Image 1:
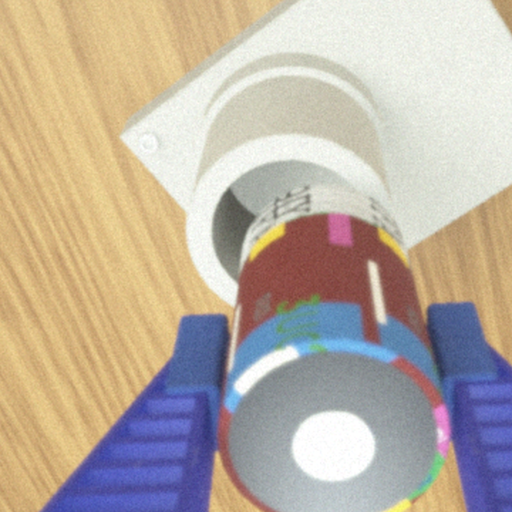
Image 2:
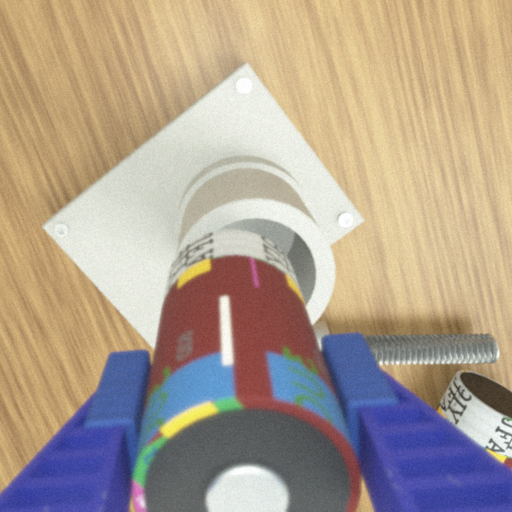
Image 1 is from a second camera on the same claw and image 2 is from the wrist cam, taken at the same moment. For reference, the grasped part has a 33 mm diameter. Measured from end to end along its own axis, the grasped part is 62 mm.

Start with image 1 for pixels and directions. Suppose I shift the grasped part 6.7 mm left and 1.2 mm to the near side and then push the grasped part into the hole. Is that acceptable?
Not yet. Swing the grasped part's back end 3° to the far side, pivoting on its tip. Then make that move, and guide it straight in.
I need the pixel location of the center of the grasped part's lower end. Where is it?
(324, 261)
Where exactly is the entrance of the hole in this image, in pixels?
(290, 234)
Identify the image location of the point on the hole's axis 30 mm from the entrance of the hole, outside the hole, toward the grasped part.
(289, 308)
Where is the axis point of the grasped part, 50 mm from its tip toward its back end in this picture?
(331, 398)
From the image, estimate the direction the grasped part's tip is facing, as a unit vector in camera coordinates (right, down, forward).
[0.00, -0.45, 0.89]
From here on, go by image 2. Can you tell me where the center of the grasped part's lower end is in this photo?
(230, 289)
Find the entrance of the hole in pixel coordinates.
(254, 277)
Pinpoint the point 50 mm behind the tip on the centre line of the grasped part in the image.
(242, 437)
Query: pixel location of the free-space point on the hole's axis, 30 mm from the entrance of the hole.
(265, 333)
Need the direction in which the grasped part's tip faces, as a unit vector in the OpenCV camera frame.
[-0.01, -0.31, 0.95]
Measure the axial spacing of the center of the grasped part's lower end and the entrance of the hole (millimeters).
9.9 mm
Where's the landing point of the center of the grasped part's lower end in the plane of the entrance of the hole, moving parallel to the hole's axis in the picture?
(229, 274)
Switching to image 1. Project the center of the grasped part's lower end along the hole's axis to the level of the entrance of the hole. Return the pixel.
(323, 238)
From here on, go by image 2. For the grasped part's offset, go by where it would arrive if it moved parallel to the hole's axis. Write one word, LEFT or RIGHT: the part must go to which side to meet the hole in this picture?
RIGHT
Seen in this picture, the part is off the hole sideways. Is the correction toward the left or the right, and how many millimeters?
Toward the right, 6.6 mm
